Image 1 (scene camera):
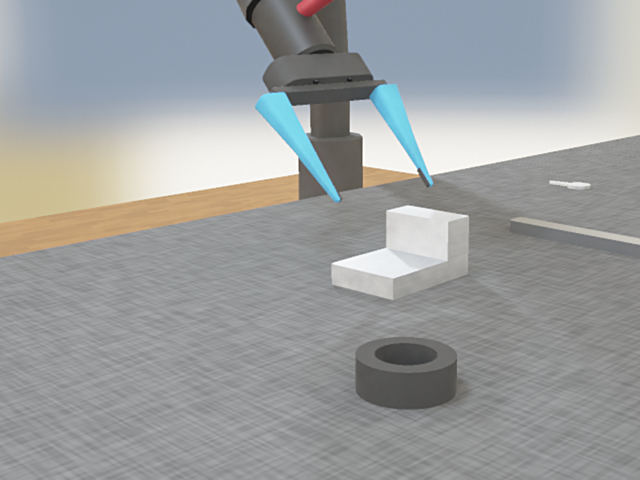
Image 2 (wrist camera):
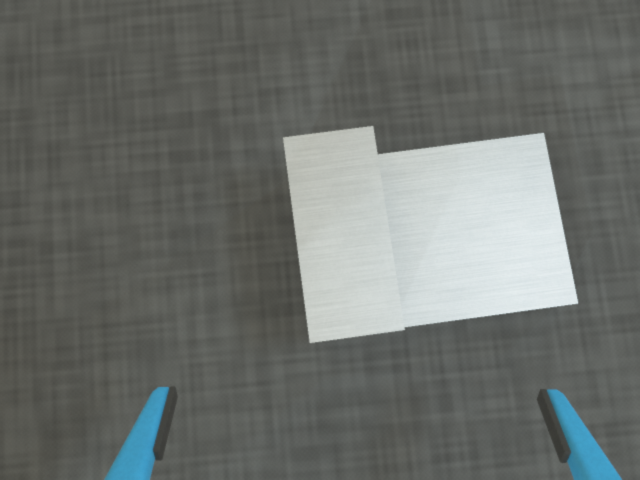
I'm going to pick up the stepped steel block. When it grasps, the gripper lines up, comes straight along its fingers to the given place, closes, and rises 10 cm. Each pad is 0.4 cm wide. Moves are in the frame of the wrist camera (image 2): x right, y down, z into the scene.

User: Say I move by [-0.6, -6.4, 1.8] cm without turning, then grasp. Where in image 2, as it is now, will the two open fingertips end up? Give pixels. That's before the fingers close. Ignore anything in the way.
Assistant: [172, 140] and [490, 143]

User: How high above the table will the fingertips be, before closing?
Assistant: 4.4 cm

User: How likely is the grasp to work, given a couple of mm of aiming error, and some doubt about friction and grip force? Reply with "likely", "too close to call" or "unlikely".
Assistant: unlikely
